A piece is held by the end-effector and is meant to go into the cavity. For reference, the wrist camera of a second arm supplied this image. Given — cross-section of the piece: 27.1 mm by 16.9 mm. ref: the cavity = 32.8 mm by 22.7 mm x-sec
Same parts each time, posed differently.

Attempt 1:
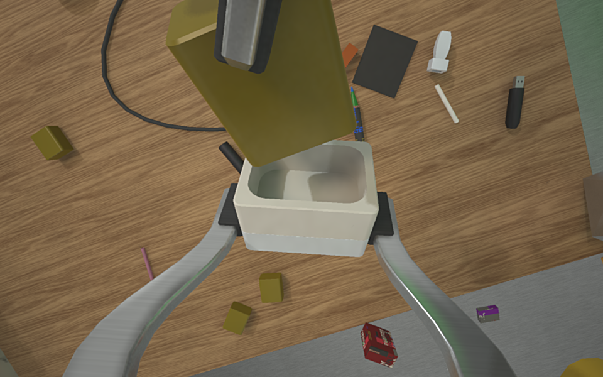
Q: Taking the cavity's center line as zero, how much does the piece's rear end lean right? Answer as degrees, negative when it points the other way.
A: -17

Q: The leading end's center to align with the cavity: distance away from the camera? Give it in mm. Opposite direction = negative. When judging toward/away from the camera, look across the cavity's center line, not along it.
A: 0

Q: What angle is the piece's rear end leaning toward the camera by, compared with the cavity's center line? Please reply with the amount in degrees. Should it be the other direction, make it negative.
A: 5
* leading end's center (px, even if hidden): (298,128)
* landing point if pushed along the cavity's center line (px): (298,170)

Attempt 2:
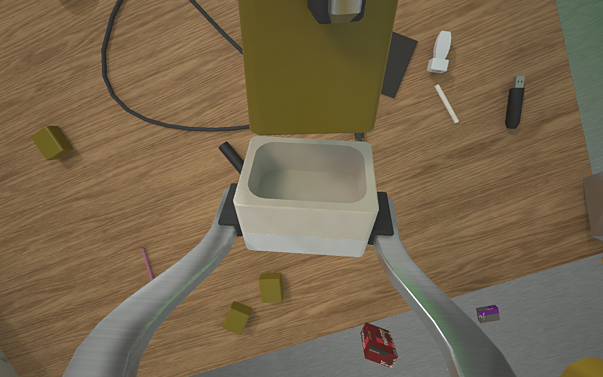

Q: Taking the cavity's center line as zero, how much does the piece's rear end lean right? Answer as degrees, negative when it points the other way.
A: 1

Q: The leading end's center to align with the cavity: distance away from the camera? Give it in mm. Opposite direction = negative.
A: 2

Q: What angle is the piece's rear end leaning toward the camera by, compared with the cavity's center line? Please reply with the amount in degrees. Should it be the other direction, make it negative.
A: -12
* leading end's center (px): (309,118)
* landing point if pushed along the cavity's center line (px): (308,176)

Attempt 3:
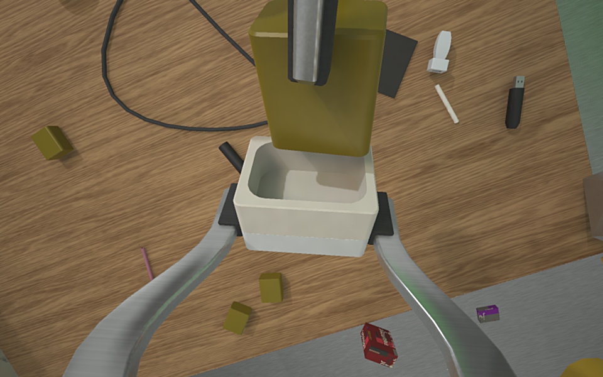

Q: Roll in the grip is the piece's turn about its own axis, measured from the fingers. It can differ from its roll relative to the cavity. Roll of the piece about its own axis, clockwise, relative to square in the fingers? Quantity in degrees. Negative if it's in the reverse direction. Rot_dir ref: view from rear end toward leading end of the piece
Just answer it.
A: 0

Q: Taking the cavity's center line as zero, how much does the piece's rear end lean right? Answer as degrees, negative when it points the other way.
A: -5

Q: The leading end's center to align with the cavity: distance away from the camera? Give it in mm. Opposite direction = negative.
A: -8

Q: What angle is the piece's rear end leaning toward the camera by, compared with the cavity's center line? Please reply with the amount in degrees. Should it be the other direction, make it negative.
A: 3
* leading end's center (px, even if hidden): (323,133)
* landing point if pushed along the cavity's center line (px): (321,151)

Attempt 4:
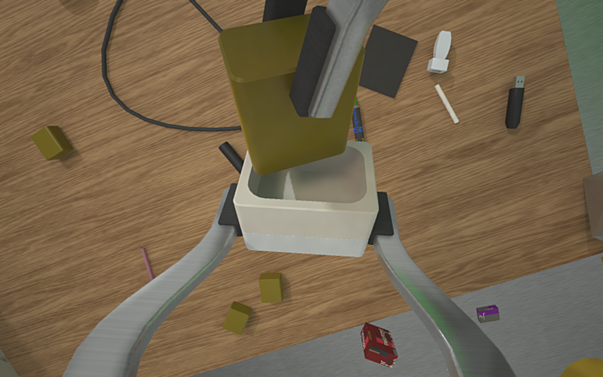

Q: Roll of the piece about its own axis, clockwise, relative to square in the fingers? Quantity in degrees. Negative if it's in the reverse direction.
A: -1

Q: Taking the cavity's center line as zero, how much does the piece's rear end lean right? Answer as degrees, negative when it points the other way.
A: 0

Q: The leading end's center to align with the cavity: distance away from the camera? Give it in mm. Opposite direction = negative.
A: -7

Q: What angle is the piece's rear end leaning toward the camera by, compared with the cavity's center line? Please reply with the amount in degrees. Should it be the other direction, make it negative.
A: 10
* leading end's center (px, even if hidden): (294,142)
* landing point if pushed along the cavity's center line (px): (294,154)
